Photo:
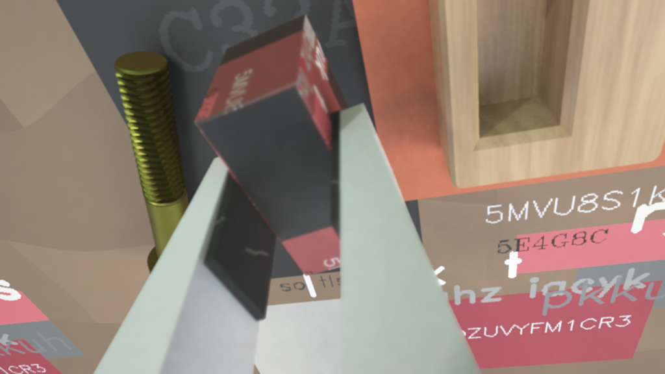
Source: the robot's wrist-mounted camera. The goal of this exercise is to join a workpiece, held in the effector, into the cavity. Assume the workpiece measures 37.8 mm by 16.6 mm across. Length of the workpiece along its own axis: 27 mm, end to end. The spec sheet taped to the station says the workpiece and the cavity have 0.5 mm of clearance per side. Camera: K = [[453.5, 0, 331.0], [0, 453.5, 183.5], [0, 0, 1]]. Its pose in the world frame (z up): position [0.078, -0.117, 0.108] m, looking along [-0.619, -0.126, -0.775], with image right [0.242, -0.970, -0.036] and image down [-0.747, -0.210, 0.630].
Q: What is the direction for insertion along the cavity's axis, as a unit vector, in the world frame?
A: [0.00, 0.00, -1.00]

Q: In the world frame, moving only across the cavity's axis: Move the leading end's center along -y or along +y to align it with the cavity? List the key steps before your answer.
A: Move right ≈ 44.7 mm, along [0.53, -0.85, 0.00]
Move farther from the camera ≈ 1.8 mm, along [-0.85, -0.53, 0.00]
y: 44.7 × -0.85 + 1.8 × -0.53 = -38.9 mm
Answer: -y

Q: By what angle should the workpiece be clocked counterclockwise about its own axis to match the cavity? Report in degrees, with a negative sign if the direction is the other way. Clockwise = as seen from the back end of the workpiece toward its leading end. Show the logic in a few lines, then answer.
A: Across its leading end, its midline runs from x=273, y=125 to x=344, y=98
Matched to the cavity, that would run from x=270, y=119 to x=346, y=104
So it's rolled about 11° counterclockwise
Answer: -11

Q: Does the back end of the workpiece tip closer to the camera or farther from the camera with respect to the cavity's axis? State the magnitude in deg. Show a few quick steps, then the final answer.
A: Leading end at x=308, y=112
20 mm back along its center line: x=303, y=169
If it were straight, that would be at x=299, y=169
The difference has a component of 1.4 px farther from the camera
At about 4.73 px/mm, that's 1.4 / 4.73 = 0.3 mm
Its back end leans asin(0.3 / 20) = 1° that way, so its leading end points closer to the camera
Answer: Farther, 1°
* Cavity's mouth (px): x=525, y=55
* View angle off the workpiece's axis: 30°
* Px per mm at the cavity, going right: 5.5
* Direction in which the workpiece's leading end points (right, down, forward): [0.00, -0.63, 0.77]
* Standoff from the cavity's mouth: 3.0 mm
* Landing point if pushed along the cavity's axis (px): x=309, y=105
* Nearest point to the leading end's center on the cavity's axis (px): x=530, y=62
